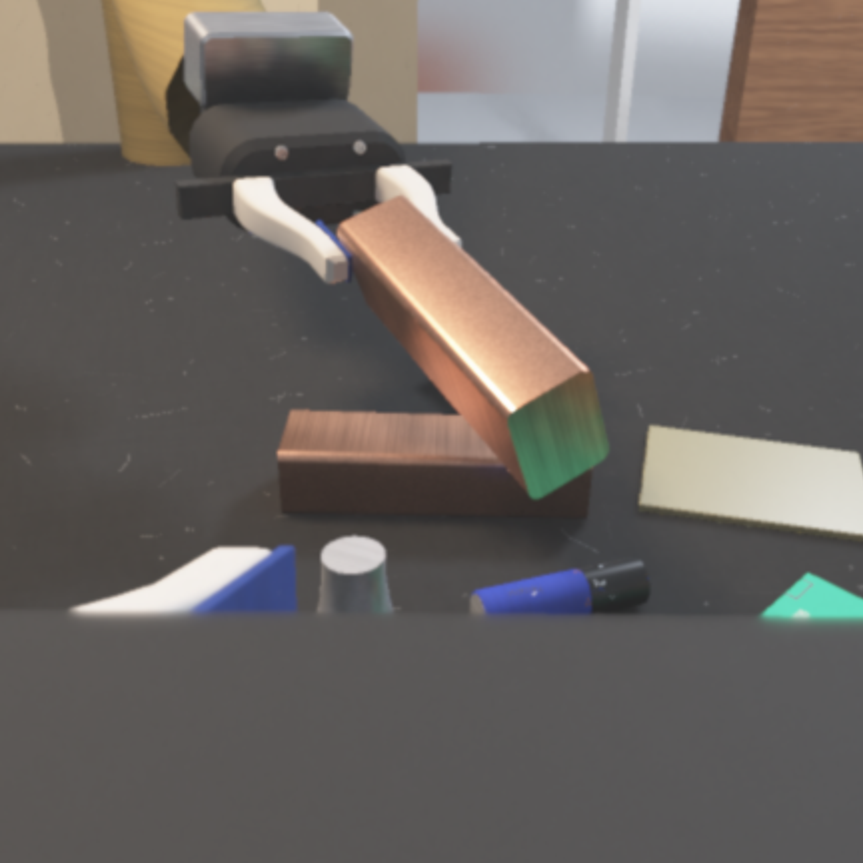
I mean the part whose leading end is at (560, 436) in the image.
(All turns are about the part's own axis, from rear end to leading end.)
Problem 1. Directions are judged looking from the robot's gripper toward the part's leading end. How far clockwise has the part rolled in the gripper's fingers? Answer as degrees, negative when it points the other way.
22
